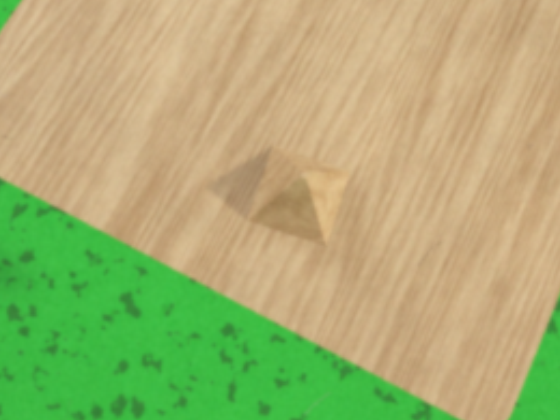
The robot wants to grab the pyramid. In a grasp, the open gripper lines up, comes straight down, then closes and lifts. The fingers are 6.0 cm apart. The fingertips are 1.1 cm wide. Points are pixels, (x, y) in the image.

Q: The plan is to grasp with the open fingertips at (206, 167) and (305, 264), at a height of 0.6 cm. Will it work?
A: No
